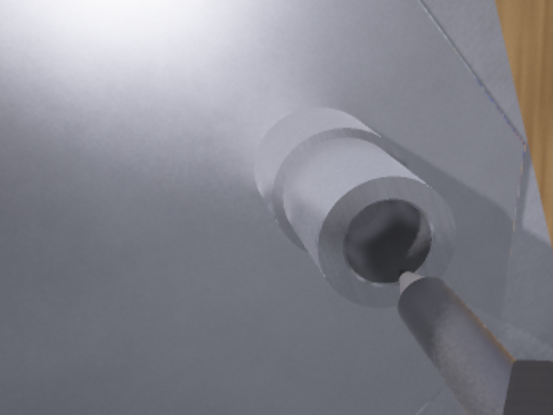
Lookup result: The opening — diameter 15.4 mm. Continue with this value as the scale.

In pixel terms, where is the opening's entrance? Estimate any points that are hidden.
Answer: [390, 243]
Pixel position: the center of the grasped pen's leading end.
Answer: [401, 271]
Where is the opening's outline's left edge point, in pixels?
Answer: [345, 252]
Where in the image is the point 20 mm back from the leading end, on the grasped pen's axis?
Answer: [437, 317]
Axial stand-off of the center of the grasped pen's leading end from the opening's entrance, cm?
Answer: 0.0 cm
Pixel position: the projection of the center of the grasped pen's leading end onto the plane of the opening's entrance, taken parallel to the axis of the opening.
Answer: [401, 271]
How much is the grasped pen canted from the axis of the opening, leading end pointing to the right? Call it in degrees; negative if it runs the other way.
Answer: +1
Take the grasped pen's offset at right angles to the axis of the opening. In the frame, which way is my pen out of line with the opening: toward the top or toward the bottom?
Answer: bottom
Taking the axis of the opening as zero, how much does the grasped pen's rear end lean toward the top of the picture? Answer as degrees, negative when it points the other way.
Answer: -1
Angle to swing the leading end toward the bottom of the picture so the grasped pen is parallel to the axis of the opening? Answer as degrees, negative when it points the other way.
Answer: +1
